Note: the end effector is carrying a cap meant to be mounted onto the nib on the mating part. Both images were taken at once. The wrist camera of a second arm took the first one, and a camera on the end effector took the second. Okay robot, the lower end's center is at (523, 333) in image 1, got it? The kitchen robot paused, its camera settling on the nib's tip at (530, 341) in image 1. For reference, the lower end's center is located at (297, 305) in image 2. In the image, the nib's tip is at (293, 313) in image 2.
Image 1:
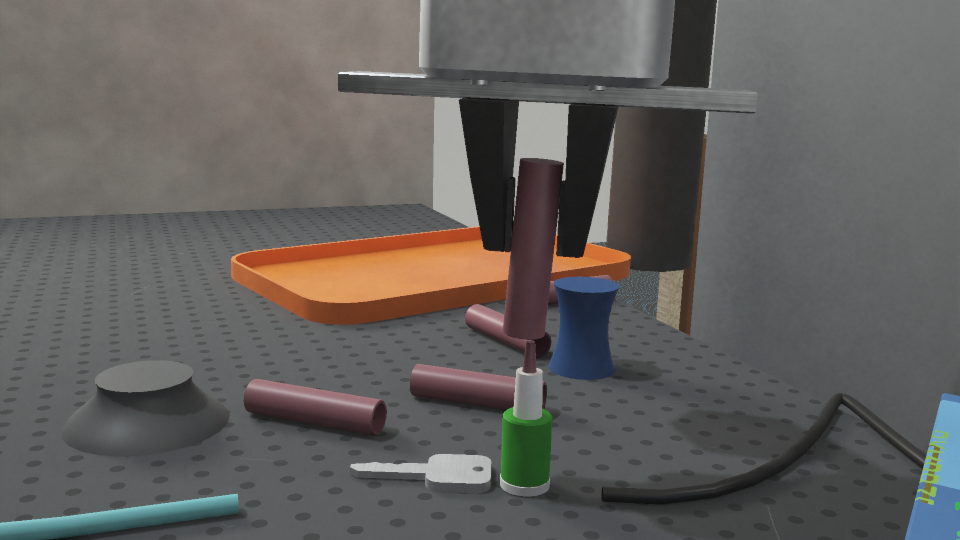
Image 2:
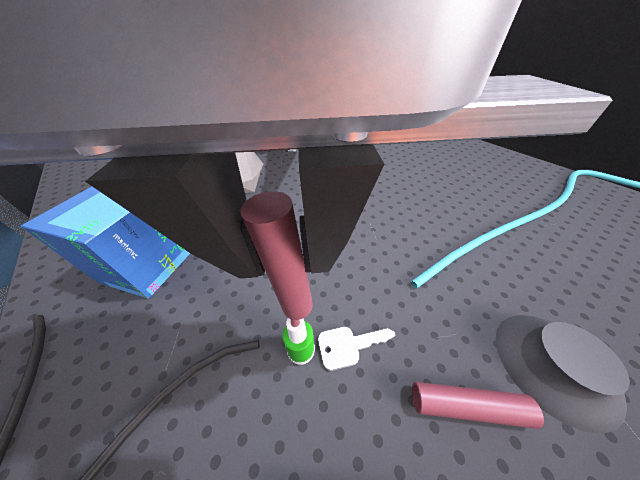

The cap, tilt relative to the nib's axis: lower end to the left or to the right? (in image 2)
Right
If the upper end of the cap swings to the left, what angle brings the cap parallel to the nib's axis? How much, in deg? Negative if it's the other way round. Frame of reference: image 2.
-4
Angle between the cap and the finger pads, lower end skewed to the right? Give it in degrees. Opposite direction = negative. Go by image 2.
3
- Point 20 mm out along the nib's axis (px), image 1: (533, 282)
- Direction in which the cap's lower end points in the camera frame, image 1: [-0.09, 0.97, 0.24]
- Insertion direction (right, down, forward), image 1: [-0.03, 0.97, 0.23]
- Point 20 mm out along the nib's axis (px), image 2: (288, 290)
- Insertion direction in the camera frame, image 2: [0.01, 0.69, 0.73]
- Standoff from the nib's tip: 3 mm
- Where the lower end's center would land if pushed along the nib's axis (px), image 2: (298, 308)
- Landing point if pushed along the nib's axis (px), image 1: (523, 342)
